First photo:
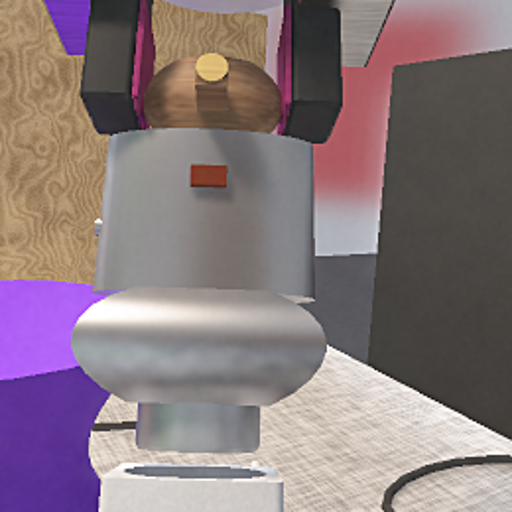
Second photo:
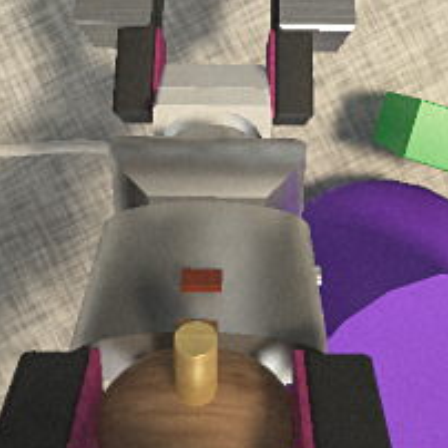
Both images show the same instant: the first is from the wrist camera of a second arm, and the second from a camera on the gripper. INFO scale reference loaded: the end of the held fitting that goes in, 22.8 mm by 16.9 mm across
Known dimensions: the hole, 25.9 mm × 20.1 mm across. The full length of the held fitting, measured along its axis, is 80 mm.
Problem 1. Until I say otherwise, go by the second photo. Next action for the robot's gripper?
It's lined up and straight, so push it straight in.
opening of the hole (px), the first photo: (195, 471)
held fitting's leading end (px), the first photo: (197, 449)
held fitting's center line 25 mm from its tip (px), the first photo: (203, 312)
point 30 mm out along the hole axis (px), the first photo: (203, 306)
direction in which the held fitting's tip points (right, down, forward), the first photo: [-0.03, 0.96, -0.29]
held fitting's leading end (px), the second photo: (211, 152)
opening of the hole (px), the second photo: (212, 146)
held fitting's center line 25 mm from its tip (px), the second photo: (207, 218)
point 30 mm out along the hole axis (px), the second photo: (207, 224)
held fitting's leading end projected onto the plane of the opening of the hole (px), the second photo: (211, 144)
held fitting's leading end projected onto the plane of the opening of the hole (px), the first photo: (196, 472)
